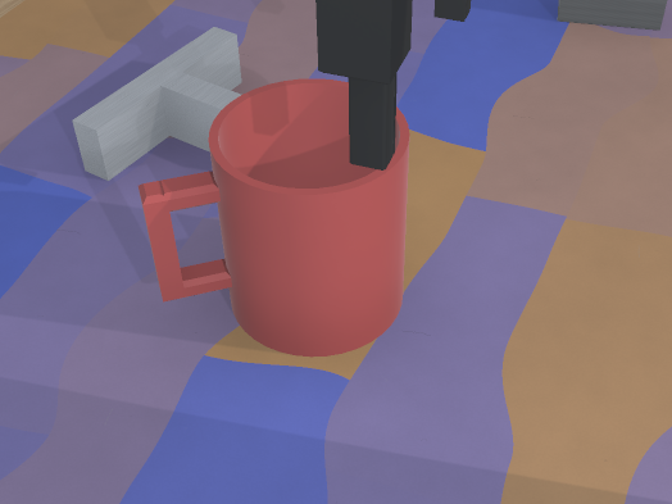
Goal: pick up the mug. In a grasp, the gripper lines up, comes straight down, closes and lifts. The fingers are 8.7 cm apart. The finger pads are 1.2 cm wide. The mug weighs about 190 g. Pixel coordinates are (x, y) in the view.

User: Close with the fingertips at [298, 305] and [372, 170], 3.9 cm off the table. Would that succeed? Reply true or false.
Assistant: true
